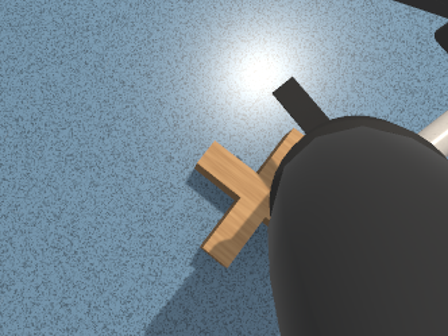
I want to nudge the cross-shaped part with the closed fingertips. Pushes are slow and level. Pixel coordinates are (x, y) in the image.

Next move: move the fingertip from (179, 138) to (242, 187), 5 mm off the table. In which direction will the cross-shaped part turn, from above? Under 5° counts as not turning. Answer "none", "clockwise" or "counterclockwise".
none
